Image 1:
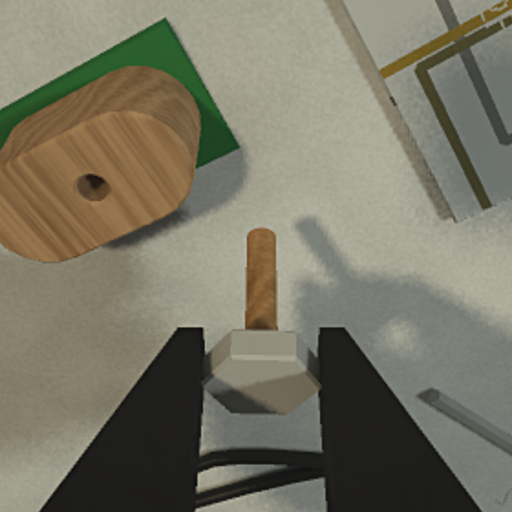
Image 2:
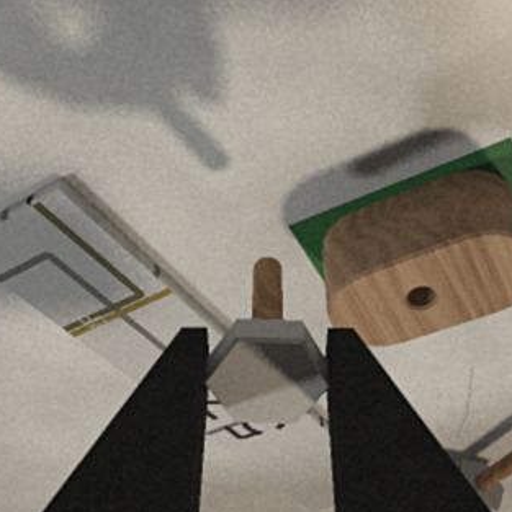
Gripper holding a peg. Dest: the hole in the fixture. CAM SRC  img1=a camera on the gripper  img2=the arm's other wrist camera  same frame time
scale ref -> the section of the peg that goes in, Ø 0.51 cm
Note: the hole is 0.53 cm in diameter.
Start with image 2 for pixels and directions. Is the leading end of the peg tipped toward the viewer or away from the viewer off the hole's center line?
away
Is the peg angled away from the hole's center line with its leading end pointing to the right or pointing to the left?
left
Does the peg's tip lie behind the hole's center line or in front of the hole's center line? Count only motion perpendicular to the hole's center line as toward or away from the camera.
in front
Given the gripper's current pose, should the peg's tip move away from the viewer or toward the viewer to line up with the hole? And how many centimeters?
1.3 cm away
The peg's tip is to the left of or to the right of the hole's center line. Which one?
left
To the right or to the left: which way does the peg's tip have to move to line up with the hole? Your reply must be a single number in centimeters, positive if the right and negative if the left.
+2.7
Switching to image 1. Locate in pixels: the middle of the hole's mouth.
(92, 190)
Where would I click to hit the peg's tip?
(261, 236)
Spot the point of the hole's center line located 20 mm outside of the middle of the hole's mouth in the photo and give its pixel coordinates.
(67, 263)
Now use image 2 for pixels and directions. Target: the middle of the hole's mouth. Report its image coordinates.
(421, 298)
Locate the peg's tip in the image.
(267, 268)
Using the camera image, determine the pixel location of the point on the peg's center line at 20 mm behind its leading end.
(267, 337)
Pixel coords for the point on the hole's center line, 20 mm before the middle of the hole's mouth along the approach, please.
(439, 383)
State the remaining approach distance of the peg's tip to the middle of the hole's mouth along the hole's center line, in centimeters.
0.1 cm
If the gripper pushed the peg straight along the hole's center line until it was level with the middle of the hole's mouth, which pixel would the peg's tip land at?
(267, 262)
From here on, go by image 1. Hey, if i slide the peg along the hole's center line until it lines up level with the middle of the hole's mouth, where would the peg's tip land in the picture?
(261, 231)
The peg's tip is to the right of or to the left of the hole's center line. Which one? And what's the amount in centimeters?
3.0 cm right
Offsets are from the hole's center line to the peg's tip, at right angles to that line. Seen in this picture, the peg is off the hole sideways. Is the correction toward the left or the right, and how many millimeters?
Toward the left, 30 mm
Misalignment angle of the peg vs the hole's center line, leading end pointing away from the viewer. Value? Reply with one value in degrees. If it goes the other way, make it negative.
-10
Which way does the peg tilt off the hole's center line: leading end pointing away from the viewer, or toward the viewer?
toward
